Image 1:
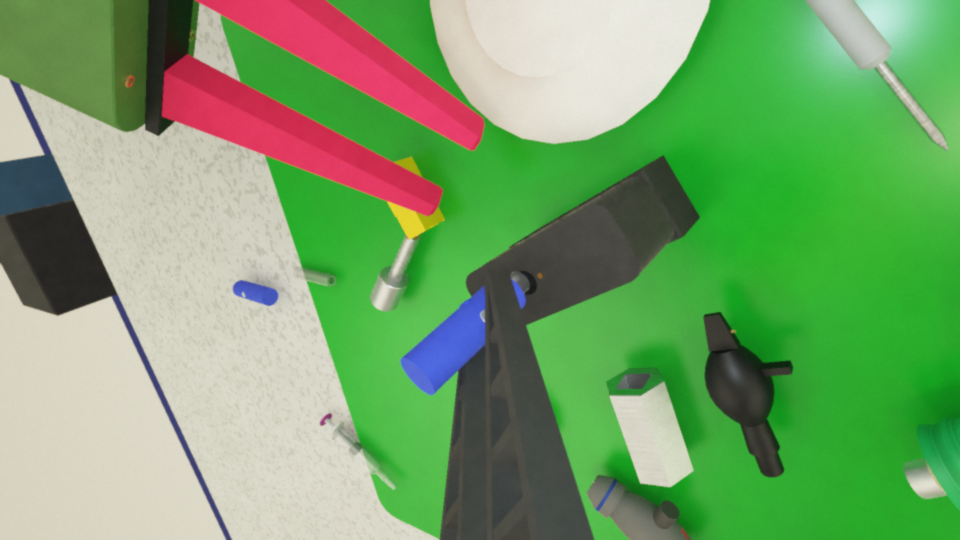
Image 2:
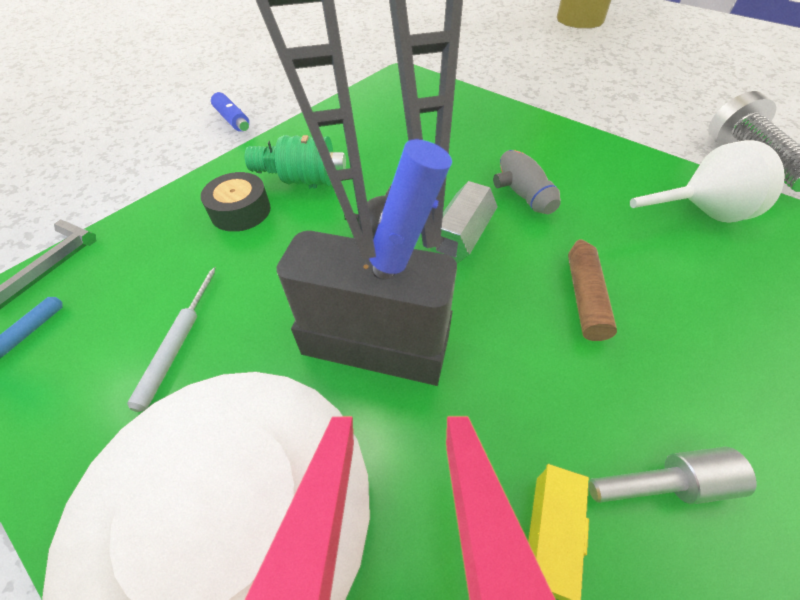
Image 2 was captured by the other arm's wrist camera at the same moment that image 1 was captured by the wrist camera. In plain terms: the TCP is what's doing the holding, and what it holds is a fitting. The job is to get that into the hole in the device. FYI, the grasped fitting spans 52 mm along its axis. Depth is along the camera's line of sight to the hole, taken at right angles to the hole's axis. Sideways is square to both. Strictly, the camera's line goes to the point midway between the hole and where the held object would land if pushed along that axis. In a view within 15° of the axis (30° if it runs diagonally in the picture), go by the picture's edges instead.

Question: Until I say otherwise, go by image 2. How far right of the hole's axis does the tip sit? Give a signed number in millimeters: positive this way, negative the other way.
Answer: -0.4
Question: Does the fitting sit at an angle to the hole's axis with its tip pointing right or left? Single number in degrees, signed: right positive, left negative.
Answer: -18
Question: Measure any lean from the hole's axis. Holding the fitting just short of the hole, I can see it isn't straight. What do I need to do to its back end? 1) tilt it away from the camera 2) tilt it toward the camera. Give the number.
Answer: 2
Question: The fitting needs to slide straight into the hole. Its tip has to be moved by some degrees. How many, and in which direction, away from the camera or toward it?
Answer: 2 degrees, away from the camera.
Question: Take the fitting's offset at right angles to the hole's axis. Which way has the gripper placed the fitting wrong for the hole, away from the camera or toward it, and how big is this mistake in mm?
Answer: Toward the camera, 1.7 mm.
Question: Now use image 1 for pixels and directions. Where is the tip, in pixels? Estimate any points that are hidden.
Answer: (521, 280)
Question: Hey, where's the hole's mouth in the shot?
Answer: (525, 282)
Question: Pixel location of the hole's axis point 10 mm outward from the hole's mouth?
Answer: (511, 293)
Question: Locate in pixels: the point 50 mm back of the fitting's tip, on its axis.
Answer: (421, 372)
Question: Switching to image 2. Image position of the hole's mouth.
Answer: (384, 270)
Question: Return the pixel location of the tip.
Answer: (383, 271)
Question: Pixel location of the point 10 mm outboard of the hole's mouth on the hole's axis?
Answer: (382, 252)
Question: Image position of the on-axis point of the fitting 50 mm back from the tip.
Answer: (426, 158)
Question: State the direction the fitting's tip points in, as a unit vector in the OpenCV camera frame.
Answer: [-0.29, 0.62, 0.73]
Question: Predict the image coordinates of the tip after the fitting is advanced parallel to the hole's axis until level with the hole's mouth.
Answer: (383, 273)
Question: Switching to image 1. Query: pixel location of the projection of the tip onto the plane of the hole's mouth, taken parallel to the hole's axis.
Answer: (522, 278)
